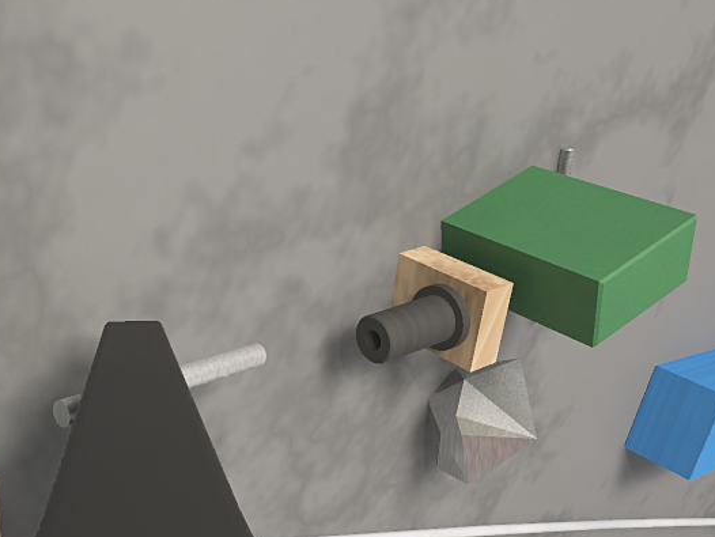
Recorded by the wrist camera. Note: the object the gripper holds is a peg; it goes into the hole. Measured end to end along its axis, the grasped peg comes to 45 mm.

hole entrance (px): (372, 340)
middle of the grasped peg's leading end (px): (257, 354)
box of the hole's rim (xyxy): [364, 329, 380, 350]
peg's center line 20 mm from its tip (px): (178, 378)
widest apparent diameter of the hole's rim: 22 px
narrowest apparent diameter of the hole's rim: 15 px
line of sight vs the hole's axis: 48°
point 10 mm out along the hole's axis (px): (336, 352)
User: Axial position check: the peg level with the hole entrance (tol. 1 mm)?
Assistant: no
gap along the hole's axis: 32 mm
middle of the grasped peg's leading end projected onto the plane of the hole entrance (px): (382, 313)
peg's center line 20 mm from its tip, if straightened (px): (166, 384)
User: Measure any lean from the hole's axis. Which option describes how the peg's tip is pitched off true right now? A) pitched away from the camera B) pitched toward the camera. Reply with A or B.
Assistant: A
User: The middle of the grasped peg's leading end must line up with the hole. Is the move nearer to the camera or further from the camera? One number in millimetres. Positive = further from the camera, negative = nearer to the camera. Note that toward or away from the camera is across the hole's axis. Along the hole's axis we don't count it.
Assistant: 5
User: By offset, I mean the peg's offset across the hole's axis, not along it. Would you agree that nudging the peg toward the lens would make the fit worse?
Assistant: Yes
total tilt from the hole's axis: 11°
